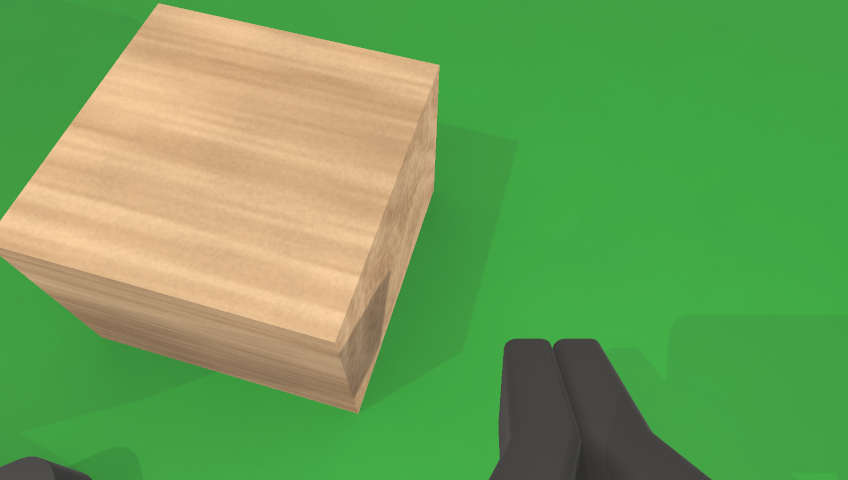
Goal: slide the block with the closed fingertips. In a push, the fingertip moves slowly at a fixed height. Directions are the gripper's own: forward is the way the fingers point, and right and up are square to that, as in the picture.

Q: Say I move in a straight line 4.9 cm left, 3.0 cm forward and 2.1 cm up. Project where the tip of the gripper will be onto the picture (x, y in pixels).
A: (294, 215)

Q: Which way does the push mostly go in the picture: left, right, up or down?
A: left

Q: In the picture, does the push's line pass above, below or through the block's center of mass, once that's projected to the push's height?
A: Through it

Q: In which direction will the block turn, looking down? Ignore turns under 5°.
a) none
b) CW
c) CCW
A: a

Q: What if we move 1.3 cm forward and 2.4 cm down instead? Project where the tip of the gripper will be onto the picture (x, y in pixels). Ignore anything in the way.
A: (525, 435)

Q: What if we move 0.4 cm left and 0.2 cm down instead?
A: (523, 397)

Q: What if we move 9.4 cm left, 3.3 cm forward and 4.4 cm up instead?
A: (56, 102)

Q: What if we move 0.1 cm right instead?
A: (550, 387)

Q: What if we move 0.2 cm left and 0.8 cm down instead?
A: (534, 424)
